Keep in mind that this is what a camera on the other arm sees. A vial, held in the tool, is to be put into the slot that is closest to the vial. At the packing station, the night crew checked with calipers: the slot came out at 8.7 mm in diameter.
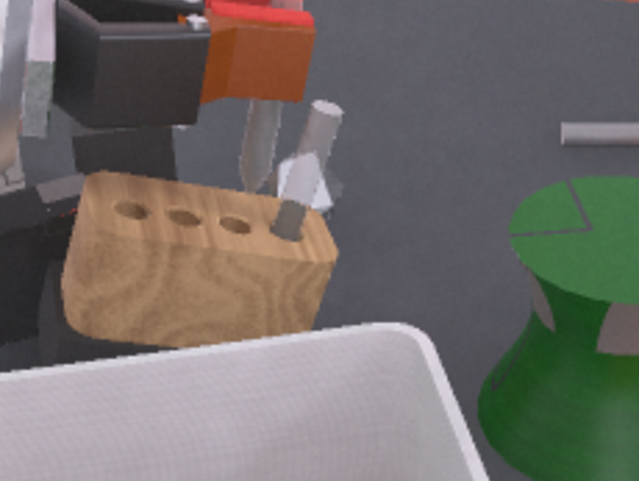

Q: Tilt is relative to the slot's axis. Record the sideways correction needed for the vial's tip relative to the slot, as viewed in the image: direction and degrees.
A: Left, 7°
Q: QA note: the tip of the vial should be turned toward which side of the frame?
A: Left
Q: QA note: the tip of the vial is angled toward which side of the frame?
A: Right
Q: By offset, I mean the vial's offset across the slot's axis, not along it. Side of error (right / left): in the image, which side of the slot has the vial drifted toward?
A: Right
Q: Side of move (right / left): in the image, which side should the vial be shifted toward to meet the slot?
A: Left
